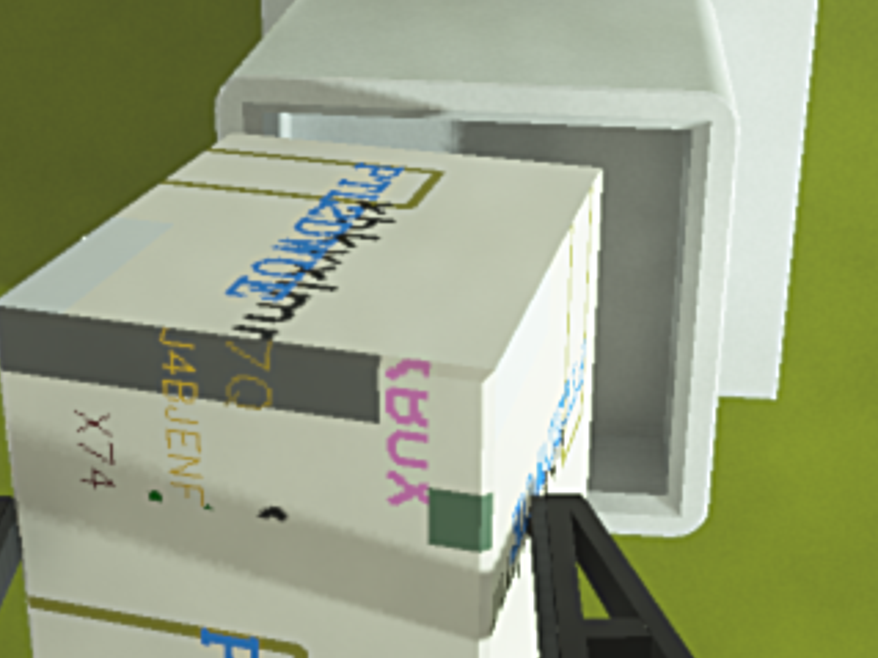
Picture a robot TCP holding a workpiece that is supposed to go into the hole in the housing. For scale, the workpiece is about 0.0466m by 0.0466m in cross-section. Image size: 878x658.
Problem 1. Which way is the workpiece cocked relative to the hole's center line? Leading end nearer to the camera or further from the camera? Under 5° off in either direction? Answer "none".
none

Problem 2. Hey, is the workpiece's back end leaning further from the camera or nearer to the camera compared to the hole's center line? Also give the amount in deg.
nearer, 0.6°

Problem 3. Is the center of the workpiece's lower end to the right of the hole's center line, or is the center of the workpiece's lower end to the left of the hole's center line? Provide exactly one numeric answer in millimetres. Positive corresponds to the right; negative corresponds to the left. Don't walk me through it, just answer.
-7

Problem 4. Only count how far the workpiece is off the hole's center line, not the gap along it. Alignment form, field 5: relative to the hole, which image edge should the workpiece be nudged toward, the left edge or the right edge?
Right edge

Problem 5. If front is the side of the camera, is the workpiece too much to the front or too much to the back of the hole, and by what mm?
Too much to the front, 1 mm.

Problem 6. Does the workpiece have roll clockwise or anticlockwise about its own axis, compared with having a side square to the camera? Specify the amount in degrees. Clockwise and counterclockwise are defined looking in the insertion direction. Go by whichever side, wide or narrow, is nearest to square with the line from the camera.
anticlockwise, 31.2°

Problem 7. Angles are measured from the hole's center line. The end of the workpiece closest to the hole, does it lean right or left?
It leans right.

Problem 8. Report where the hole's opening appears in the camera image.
(472, 320)

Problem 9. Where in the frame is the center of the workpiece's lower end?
(413, 321)

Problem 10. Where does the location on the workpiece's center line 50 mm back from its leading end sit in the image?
(260, 542)

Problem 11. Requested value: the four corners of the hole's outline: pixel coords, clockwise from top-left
(258, 117), (693, 135), (667, 504), (279, 481)

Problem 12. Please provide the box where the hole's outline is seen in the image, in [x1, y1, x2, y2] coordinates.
[258, 117, 693, 504]

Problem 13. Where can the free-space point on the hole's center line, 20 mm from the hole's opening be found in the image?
(455, 399)

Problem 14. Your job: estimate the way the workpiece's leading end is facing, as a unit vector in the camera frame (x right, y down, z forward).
[0.24, -0.34, 0.91]

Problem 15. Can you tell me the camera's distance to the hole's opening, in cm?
18.3 cm

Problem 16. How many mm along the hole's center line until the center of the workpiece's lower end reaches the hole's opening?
6 mm

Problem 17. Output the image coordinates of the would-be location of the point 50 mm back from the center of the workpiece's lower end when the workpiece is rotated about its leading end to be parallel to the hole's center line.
(340, 571)

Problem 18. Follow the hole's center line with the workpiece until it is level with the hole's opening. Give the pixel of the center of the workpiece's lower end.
(419, 301)
